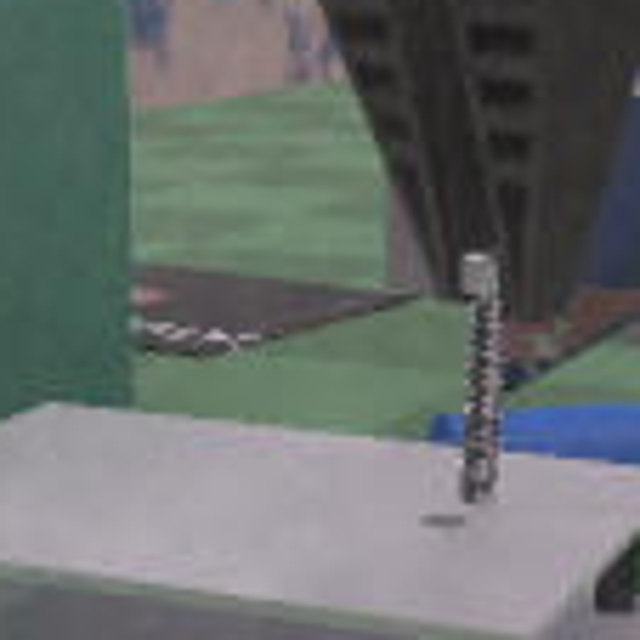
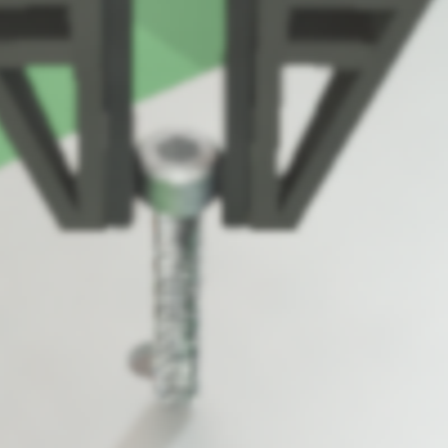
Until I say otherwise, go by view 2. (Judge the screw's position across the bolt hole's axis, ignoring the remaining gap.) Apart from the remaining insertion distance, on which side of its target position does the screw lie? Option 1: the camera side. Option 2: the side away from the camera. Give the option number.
1
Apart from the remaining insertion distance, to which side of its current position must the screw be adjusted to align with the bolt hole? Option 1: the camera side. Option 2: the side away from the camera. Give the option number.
2
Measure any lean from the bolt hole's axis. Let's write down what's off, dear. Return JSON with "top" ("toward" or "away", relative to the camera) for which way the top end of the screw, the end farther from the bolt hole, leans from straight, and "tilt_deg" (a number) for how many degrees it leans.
{"top": "toward", "tilt_deg": 2}
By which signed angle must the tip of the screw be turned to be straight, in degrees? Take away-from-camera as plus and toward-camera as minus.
-2°
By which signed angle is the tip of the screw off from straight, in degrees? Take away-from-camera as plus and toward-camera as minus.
+2°
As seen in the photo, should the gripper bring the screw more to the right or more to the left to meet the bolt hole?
It should bring it more to the left.
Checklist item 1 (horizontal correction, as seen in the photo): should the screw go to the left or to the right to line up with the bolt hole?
Left
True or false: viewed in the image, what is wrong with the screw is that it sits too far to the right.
True
